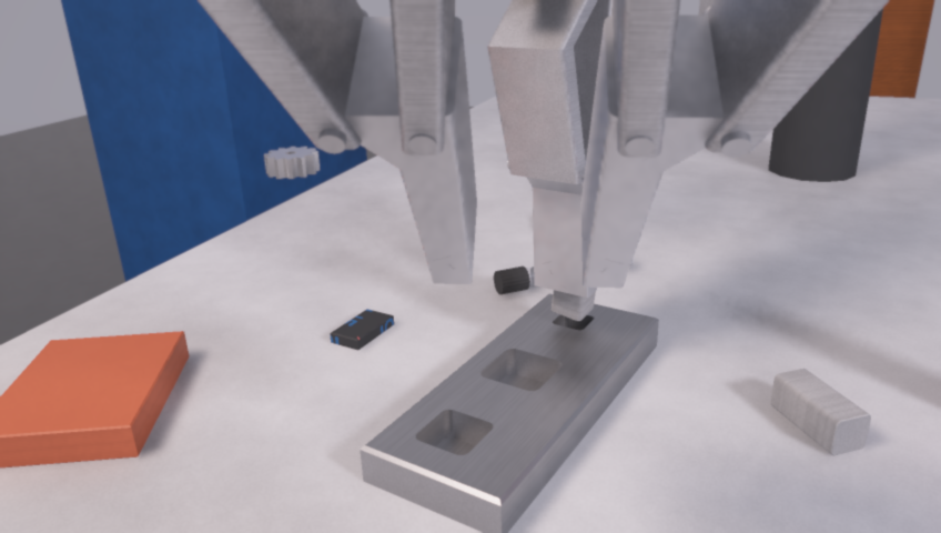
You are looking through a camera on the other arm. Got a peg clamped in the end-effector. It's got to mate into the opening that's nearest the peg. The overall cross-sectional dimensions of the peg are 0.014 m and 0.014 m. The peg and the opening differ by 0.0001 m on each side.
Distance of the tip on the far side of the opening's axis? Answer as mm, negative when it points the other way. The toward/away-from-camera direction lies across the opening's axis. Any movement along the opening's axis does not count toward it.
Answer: -0.8

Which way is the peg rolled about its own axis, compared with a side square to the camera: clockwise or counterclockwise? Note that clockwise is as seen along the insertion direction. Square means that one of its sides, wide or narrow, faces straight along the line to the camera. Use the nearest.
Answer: Clockwise

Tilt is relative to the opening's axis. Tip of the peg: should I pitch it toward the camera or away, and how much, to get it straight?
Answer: Toward, 7°

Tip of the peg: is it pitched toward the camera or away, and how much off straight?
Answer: Away, 7°

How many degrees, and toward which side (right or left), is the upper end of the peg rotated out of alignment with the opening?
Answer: 5° to the right

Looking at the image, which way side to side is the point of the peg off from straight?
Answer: Left

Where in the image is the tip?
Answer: (572, 308)

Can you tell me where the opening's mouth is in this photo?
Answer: (573, 320)

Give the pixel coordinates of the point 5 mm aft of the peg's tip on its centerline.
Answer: (573, 298)

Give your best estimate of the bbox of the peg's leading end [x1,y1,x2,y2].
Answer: [549, 295, 594, 322]

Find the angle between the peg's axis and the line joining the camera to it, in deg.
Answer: 56

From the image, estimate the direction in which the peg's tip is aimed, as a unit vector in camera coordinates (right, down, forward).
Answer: [-0.04, 0.86, 0.52]

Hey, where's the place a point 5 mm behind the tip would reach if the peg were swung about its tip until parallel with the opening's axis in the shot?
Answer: (572, 297)

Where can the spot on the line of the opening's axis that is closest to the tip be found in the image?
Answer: (573, 307)

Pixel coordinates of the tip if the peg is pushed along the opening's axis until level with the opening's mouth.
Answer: (571, 321)
